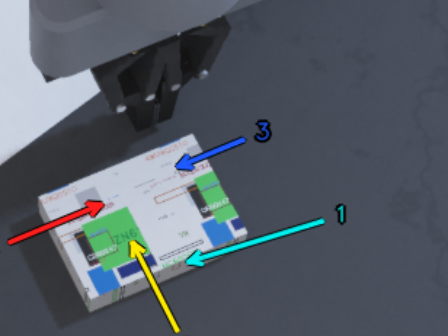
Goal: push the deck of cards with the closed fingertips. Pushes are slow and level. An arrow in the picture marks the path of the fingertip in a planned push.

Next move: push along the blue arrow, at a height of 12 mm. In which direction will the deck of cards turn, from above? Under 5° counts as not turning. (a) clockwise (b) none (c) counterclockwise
c
